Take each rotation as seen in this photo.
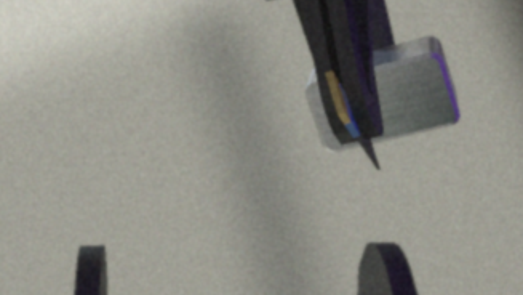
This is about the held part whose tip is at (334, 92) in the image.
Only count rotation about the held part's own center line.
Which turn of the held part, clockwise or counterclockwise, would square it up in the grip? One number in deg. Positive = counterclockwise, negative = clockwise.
-7
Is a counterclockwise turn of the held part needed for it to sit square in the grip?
no
